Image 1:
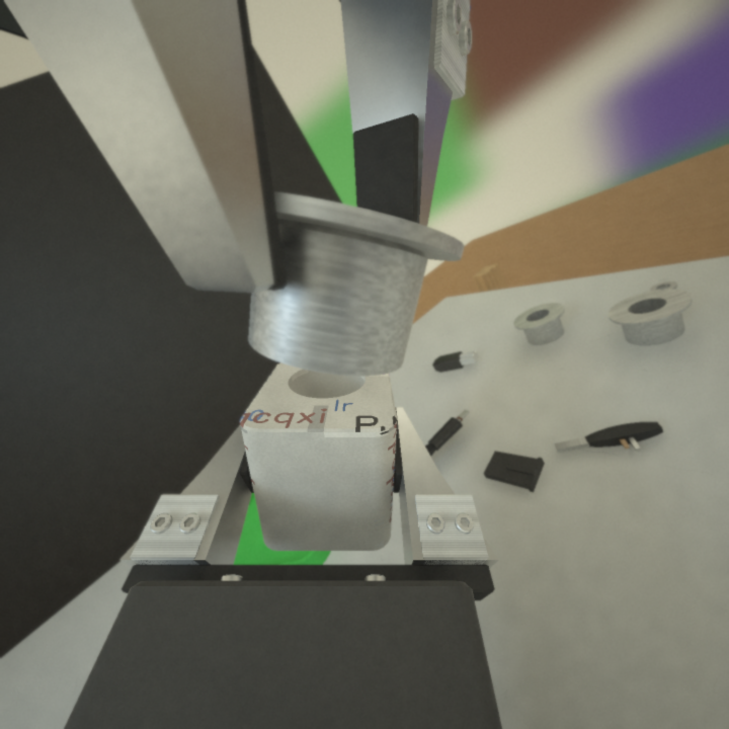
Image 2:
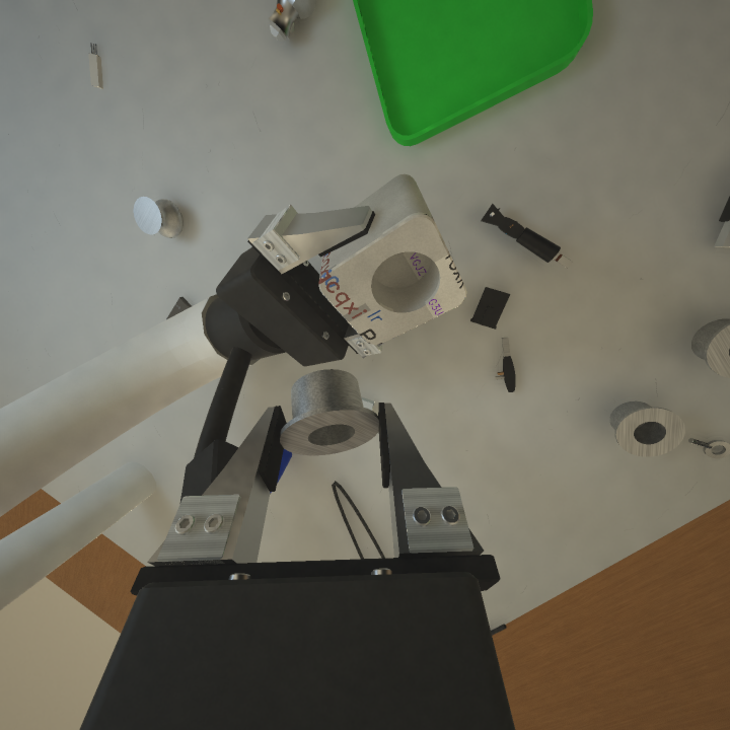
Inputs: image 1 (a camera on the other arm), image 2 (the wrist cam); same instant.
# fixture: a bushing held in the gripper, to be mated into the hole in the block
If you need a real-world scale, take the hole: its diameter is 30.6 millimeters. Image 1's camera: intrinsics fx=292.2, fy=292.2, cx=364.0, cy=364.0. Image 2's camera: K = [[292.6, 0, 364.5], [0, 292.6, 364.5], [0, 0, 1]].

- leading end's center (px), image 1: (329, 346)
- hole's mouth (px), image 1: (327, 379)
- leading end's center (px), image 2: (325, 389)
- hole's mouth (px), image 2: (405, 284)
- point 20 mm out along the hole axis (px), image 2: (411, 312)
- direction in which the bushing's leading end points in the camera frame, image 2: [-0.20, -0.78, 0.59]
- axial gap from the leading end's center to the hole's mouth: 31.6 mm
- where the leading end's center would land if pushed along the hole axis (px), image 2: (329, 342)
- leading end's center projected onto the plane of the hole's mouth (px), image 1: (335, 468)
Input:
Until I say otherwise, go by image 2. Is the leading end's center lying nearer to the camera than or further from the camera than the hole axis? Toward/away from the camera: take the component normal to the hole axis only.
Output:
further
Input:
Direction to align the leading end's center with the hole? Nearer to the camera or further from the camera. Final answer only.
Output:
nearer
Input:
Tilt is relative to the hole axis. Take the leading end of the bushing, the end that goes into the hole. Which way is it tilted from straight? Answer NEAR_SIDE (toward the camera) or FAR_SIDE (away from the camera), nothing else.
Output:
NEAR_SIDE
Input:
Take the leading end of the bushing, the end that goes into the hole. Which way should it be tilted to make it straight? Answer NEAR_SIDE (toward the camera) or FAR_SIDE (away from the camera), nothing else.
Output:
FAR_SIDE
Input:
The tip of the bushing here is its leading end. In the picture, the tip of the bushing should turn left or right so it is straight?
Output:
right
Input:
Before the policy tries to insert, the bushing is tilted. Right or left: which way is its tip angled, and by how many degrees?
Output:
Left, 9.8 degrees
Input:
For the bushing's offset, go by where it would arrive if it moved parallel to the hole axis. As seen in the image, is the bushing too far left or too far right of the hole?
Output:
Too far left
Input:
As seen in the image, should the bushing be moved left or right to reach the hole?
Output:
Right
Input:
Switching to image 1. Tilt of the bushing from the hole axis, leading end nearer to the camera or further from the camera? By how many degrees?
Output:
nearer, 3.5 degrees
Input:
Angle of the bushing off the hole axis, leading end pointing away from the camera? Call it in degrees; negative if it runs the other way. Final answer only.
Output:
-3.5
